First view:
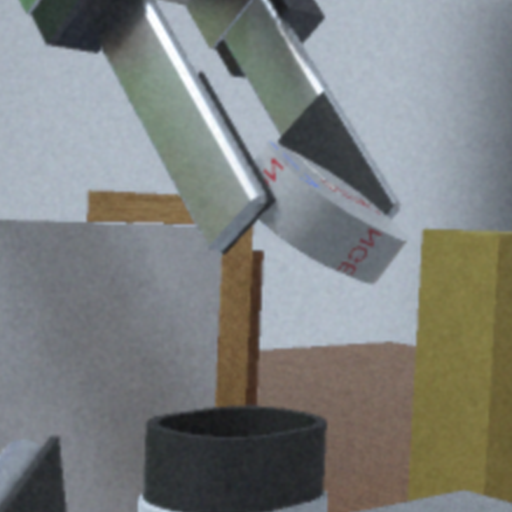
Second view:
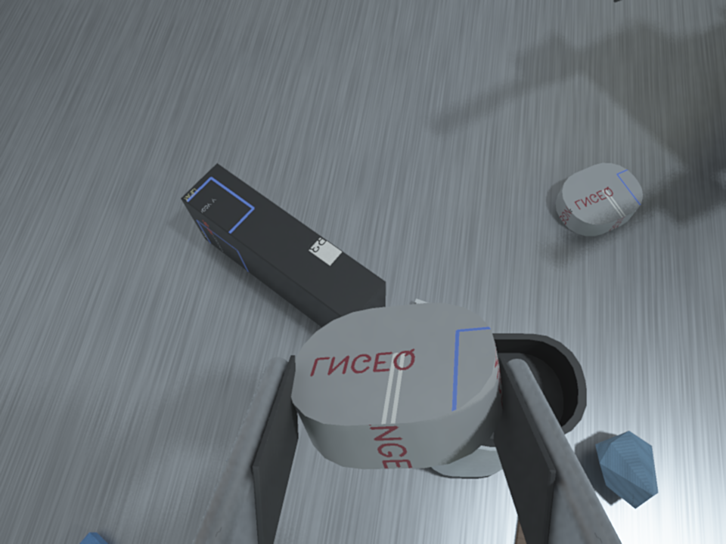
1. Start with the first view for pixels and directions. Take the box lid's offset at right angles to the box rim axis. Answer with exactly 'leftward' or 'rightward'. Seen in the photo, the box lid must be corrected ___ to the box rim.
leftward

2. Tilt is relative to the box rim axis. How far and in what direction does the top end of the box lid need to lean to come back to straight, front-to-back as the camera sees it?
11° away from the camera

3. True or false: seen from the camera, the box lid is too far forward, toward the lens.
False

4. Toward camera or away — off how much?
33 mm away from the camera.

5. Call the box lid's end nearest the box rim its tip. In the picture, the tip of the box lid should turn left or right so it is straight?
right
